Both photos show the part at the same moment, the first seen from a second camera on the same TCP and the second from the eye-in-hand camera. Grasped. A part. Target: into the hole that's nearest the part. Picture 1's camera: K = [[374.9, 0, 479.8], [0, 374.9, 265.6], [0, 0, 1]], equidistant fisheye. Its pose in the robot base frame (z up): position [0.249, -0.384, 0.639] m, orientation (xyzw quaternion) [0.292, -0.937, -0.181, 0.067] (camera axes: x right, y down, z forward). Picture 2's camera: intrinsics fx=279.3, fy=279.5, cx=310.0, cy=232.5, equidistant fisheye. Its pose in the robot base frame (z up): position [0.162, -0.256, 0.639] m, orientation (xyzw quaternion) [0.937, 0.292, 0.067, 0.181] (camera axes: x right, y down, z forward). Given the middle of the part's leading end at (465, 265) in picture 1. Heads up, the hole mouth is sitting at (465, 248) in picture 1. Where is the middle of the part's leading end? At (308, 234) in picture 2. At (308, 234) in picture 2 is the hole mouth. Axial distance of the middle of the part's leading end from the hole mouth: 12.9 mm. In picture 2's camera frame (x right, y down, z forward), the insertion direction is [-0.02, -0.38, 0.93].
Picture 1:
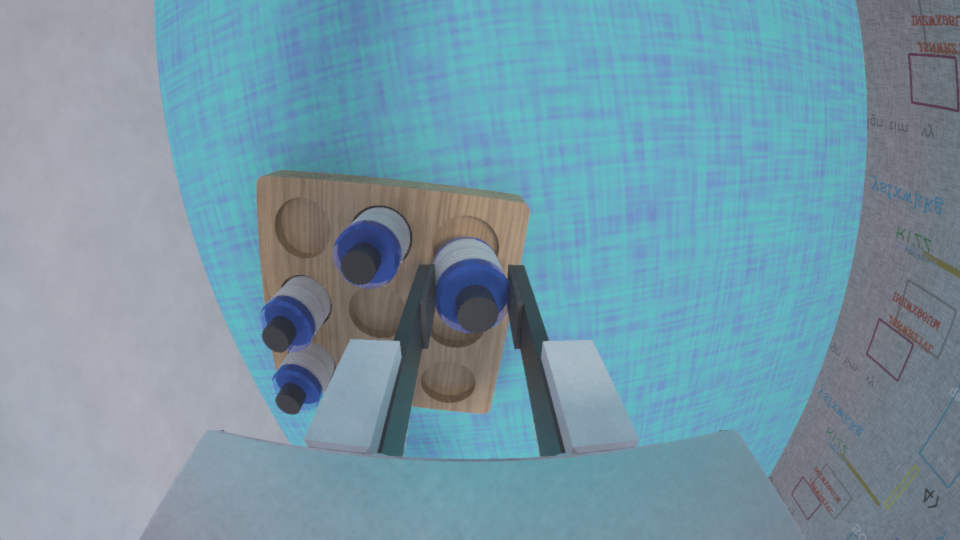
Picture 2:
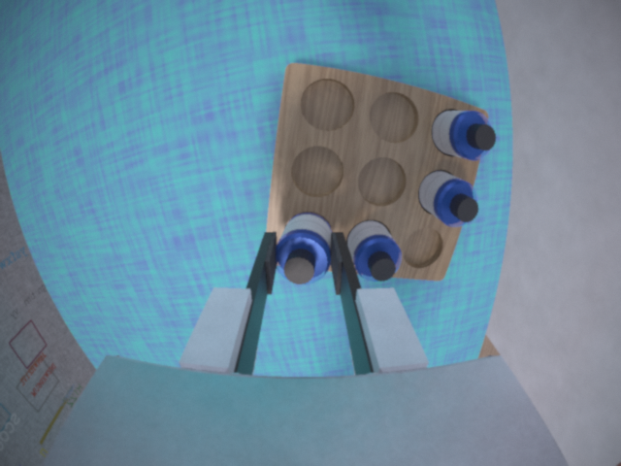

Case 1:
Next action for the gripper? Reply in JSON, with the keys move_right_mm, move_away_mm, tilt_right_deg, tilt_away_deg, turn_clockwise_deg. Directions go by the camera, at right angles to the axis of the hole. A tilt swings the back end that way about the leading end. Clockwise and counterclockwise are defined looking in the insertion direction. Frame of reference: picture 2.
{"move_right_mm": -0.3, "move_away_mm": 5.6, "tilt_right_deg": 7, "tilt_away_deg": 1, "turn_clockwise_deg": 0}
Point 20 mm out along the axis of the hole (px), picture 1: (464, 260)
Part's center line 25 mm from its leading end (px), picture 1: (470, 285)
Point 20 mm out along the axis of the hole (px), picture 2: (308, 245)
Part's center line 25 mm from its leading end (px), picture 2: (304, 248)
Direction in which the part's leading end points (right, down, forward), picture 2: [0.09, -0.37, 0.92]
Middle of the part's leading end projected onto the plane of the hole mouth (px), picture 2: (308, 228)
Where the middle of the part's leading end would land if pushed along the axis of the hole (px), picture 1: (465, 257)
